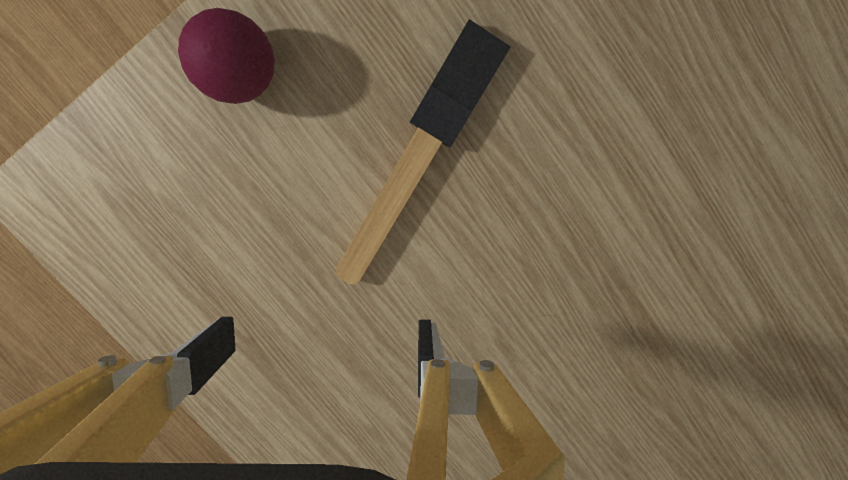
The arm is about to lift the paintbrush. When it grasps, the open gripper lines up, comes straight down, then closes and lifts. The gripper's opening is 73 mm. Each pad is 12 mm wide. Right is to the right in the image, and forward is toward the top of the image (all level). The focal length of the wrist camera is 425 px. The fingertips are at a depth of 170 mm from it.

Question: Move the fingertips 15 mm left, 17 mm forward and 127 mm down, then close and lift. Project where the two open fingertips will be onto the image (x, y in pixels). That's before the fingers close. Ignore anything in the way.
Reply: (289, 232) and (396, 234)

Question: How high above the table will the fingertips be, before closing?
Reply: 6 mm

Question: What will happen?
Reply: It's held firmly, and lifts cleanly.
